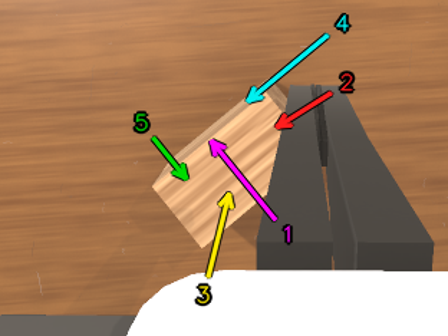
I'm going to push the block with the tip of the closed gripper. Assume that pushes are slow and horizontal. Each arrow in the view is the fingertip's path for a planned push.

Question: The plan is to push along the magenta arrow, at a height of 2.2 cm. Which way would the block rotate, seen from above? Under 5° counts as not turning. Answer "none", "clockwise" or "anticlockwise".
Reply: clockwise
